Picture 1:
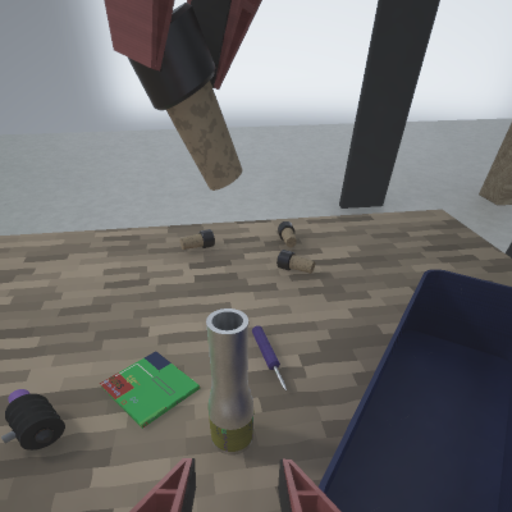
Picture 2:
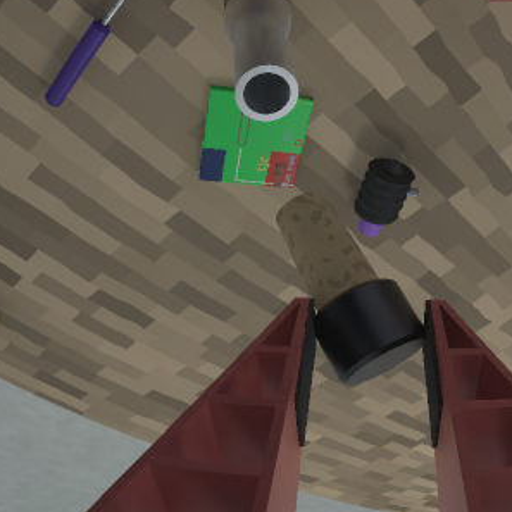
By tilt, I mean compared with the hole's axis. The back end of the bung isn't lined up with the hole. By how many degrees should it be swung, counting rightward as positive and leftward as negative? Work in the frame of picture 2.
-16°

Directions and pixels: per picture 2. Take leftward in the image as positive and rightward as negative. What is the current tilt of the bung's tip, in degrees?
16°

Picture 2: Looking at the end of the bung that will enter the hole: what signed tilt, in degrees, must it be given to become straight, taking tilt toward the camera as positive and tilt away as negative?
-20°

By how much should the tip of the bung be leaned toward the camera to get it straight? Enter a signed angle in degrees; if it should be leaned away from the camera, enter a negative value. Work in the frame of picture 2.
-20°

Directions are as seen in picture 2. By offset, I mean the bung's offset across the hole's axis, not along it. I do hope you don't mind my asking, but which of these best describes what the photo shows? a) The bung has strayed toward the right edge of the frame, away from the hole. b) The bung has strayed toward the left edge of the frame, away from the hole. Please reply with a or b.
a

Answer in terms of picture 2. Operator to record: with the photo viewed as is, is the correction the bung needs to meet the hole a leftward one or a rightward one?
Leftward

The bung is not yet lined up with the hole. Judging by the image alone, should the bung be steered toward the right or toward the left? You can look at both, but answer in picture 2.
Toward the left

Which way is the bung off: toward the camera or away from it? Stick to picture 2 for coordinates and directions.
Toward the camera, 3.7 mm.

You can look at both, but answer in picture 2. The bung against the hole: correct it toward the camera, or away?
away

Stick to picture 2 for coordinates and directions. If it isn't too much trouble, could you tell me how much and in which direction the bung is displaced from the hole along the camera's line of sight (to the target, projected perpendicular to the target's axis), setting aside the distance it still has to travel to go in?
3.7 mm toward the camera
